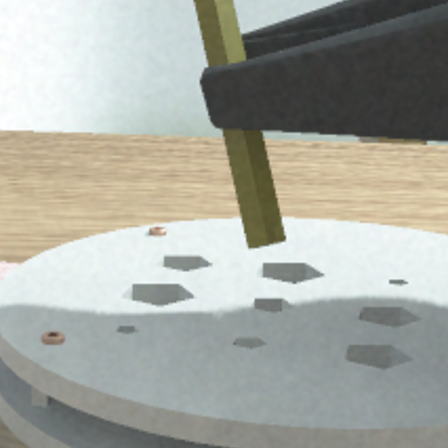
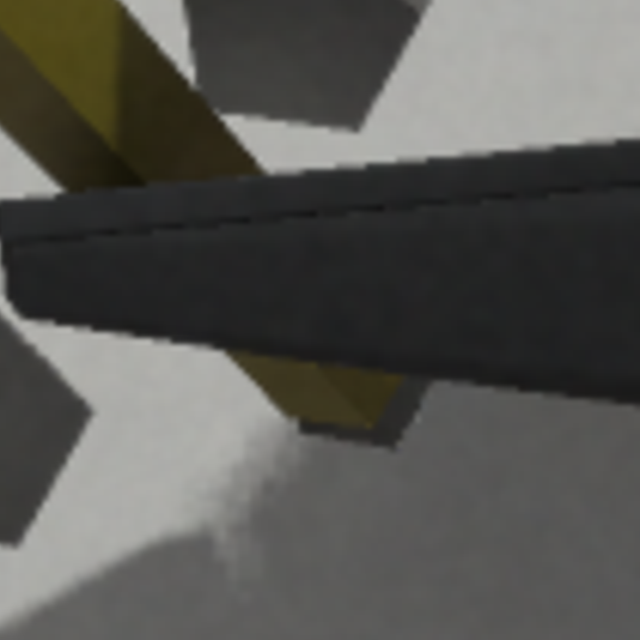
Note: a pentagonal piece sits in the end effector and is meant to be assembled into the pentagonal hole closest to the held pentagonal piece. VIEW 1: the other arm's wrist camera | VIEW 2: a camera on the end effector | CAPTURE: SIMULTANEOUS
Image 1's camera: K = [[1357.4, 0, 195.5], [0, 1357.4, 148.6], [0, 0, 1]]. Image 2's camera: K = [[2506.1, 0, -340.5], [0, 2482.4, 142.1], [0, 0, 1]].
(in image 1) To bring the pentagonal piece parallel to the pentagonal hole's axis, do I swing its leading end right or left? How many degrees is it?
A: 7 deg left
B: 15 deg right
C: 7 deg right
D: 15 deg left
D

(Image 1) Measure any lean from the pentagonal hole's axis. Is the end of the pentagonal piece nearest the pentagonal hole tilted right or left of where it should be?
right

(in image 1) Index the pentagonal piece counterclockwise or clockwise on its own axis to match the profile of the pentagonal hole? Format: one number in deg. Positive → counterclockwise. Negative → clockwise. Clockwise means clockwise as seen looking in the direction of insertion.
2

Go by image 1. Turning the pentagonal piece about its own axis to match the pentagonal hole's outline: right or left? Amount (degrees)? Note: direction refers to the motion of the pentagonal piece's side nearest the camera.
2 deg right

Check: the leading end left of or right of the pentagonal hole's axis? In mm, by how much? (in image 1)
1 mm left

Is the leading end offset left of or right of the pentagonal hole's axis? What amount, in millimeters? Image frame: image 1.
1 mm left

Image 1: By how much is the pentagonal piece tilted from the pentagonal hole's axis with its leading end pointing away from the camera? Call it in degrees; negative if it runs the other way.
-18

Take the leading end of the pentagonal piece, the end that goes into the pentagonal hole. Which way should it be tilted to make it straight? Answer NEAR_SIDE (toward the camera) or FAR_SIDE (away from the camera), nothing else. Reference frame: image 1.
FAR_SIDE

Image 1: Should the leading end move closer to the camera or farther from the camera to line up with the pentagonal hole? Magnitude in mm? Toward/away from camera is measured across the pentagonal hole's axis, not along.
2 mm farther

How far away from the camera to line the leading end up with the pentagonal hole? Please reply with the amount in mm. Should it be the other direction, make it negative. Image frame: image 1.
2
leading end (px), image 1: [266, 245]
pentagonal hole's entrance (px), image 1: [270, 304]
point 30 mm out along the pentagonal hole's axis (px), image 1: [276, 159]
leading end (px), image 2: [343, 366]
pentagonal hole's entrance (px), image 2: [356, 376]
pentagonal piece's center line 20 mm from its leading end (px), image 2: [195, 204]
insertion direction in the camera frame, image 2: [0.26, 0.29, 0.92]
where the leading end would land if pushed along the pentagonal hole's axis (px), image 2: [346, 410]
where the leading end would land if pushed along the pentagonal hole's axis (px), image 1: [264, 307]

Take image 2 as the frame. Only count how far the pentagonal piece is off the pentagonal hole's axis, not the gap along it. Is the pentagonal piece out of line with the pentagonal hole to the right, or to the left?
left
